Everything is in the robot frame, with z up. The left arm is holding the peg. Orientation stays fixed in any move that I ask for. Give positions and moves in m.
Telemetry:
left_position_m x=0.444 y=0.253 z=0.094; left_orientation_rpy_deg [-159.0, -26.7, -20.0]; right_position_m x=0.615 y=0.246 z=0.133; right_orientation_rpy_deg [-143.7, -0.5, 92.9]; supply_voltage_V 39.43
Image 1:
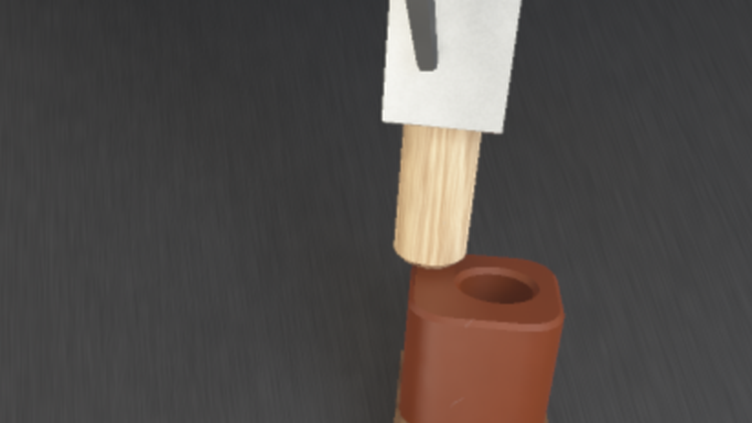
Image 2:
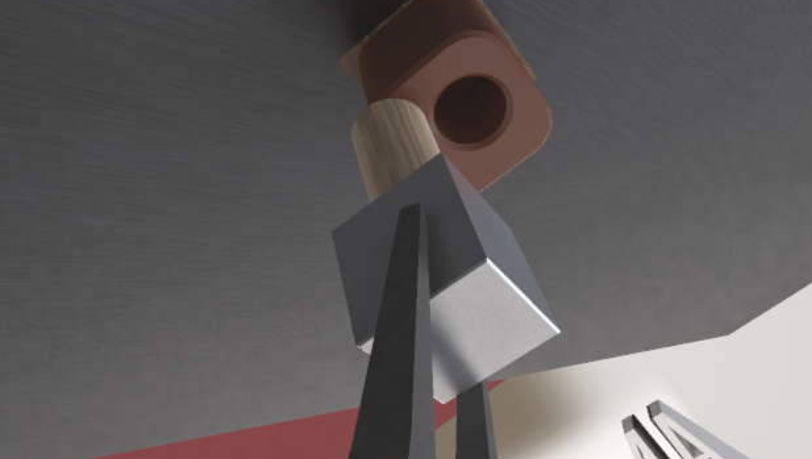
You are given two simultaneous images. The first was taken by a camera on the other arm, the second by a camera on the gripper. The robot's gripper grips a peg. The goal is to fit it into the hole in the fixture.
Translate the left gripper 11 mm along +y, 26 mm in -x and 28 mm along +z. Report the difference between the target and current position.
x=-0.026 y=0.011 z=0.028
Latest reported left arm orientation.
[-159.0, -26.7, -20.0]
